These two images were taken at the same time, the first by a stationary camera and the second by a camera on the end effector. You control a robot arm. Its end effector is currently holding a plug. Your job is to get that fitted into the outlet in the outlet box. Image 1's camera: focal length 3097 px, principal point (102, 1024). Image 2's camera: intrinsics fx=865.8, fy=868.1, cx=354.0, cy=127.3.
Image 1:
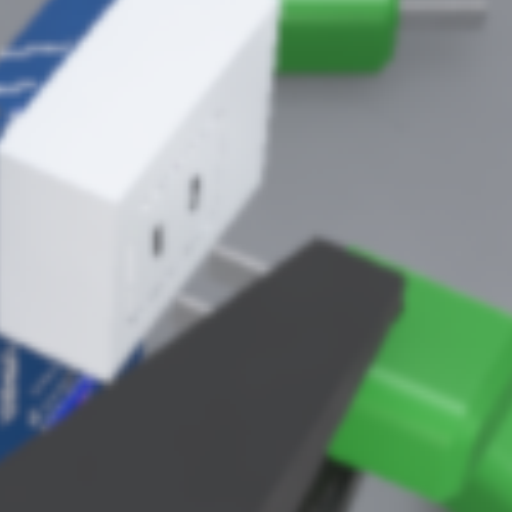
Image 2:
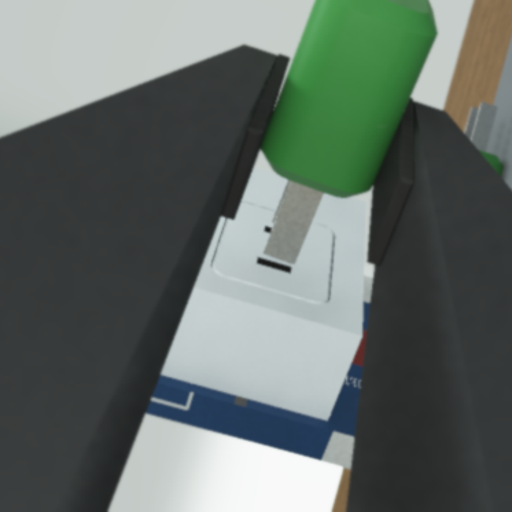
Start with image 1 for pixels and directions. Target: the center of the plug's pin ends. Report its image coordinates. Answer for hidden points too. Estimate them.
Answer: (190, 284)
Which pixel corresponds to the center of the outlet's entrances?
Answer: (176, 217)
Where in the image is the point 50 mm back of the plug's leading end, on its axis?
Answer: (473, 408)
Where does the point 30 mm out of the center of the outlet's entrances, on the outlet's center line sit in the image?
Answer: (339, 288)
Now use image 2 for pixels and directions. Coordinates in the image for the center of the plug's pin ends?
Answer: (282, 242)
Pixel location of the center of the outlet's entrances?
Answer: (277, 248)
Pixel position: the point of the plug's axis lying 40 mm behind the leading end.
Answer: (356, 57)
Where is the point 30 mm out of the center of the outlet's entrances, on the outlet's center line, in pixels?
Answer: (320, 125)
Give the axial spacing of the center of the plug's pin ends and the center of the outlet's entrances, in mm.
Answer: 9.2 mm
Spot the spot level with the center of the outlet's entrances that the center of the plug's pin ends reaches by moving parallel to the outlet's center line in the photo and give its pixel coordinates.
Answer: (269, 280)
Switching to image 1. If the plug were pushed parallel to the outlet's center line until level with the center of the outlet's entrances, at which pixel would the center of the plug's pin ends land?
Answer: (140, 262)
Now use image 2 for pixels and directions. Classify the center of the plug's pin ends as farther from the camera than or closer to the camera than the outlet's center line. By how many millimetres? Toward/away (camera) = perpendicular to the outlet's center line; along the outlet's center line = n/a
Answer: closer, 12.0 mm
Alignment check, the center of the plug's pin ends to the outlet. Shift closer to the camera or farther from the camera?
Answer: farther
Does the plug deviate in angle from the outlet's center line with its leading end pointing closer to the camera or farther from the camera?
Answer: closer
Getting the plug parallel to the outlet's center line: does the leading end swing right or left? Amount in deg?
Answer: right, 2.3 deg
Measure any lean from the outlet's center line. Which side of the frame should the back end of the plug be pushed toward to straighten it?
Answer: Left
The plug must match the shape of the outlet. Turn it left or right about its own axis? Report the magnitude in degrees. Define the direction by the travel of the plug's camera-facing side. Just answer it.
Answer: right, 1.7 deg
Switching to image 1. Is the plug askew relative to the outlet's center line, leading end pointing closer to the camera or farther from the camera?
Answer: closer
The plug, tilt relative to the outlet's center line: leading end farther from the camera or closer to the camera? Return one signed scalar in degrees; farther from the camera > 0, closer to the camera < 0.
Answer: -3.5
